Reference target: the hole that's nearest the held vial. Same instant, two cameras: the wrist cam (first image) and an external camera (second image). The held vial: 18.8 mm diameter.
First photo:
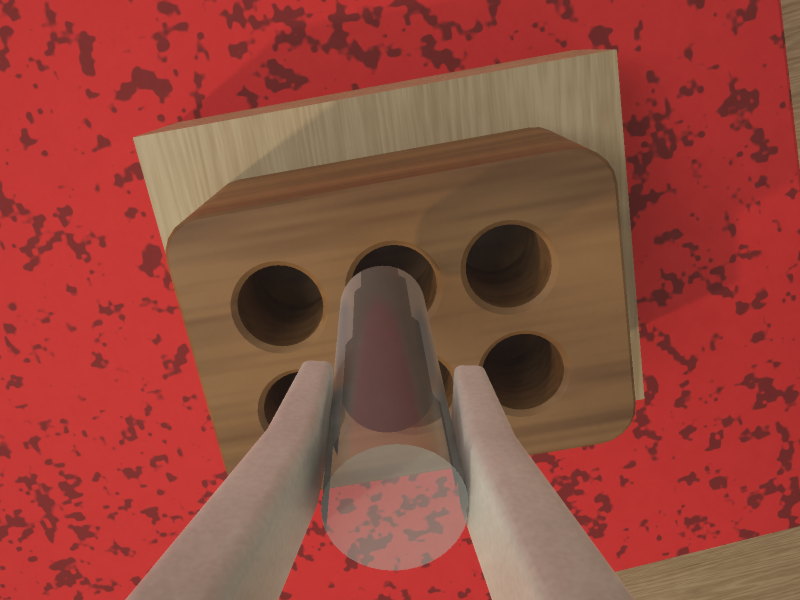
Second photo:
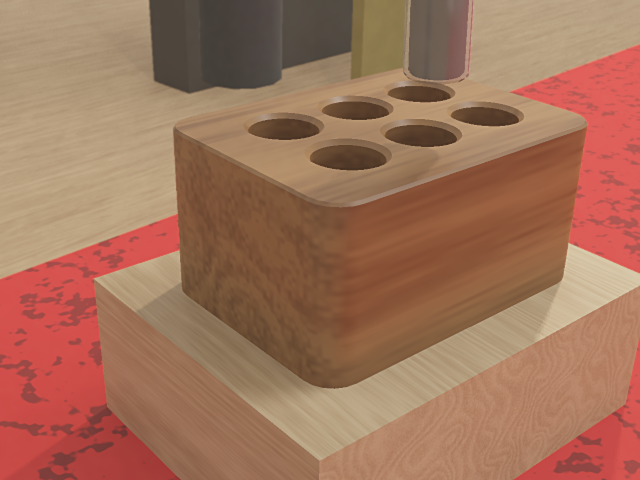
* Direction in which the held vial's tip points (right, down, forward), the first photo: [-0.05, -0.34, 0.94]
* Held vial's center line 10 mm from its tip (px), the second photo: (437, 41)
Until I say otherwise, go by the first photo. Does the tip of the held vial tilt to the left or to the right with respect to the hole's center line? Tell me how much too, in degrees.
1° left
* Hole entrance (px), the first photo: (394, 288)
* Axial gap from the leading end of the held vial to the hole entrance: 17 mm
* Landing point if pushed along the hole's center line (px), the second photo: (431, 132)
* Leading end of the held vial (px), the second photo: (435, 75)
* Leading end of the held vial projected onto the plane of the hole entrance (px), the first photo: (382, 283)
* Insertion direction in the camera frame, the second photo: [-0.02, 0.89, 0.45]
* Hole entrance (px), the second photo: (421, 132)
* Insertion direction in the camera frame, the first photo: [-0.02, -0.32, 0.95]
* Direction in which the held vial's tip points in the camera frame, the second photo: [0.01, 0.90, 0.44]
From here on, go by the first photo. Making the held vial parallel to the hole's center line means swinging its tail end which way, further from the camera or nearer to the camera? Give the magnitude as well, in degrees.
1° nearer
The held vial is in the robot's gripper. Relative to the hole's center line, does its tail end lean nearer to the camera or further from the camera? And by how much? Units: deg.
1° further
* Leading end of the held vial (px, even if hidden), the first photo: (382, 304)
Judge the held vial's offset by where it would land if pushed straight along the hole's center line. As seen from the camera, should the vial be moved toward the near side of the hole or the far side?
far
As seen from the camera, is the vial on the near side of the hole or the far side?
near
